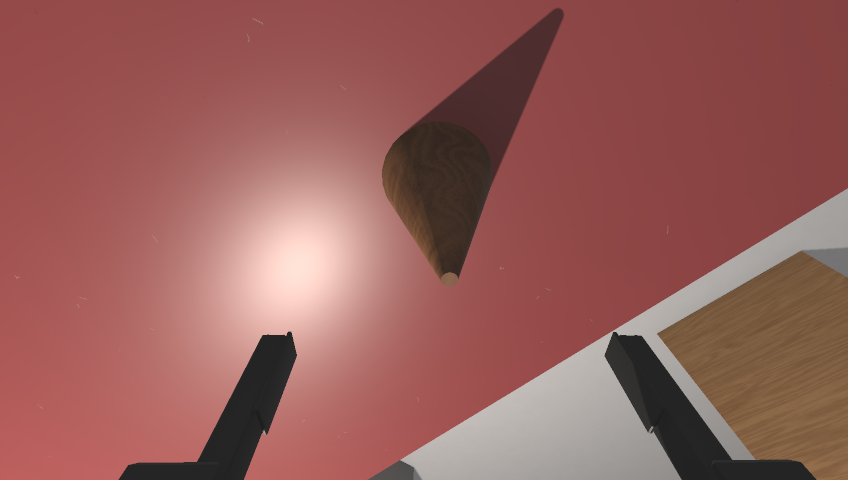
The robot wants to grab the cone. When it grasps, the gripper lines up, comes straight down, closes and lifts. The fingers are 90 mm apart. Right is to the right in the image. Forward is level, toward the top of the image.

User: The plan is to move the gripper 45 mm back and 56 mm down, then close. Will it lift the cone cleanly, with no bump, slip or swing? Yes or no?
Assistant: No
